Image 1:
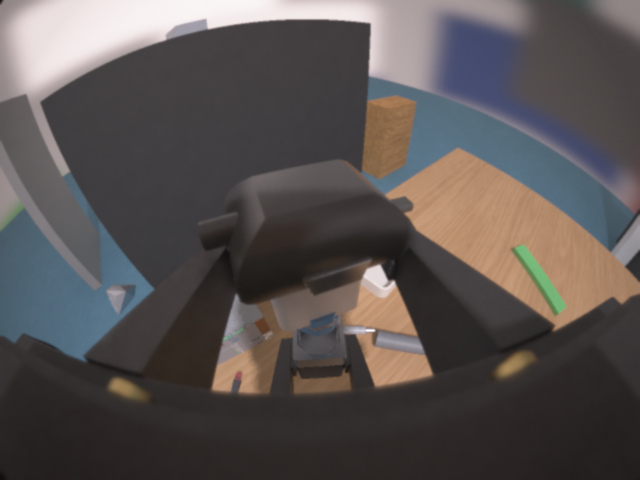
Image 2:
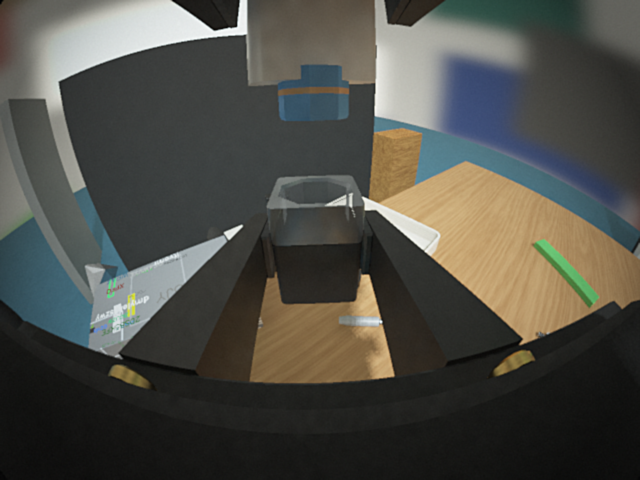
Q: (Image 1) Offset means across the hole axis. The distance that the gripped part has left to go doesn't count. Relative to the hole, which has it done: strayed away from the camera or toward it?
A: toward

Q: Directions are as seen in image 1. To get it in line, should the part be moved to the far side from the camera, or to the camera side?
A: To the far side from the camera, 1.7 mm.
